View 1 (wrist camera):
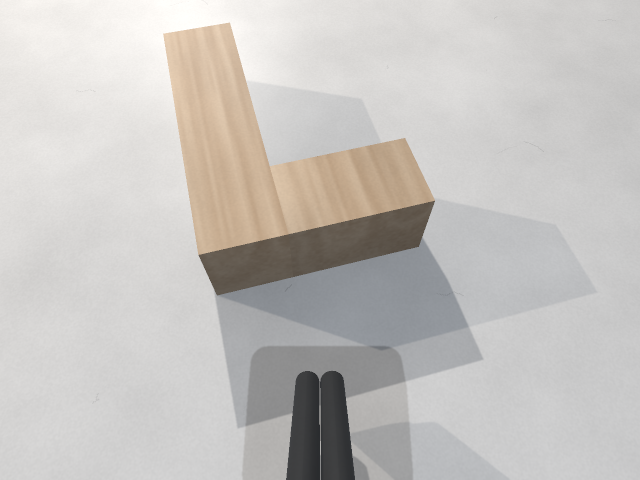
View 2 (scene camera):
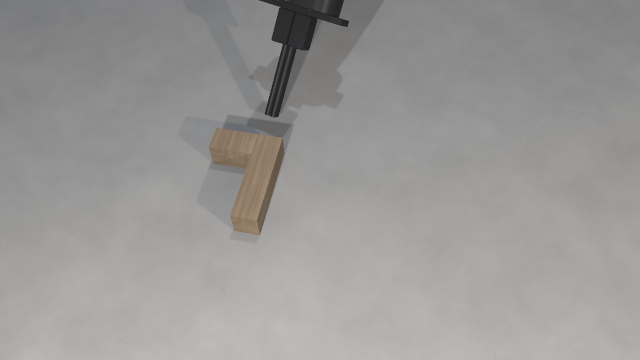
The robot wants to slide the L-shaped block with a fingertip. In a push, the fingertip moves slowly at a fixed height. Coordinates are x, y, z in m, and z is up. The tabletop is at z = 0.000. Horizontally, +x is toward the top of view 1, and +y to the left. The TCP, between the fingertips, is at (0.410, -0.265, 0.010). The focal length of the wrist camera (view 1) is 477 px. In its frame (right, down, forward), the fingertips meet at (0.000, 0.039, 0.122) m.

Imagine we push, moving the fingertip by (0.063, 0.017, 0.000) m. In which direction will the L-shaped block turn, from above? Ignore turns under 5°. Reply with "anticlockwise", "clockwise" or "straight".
straight
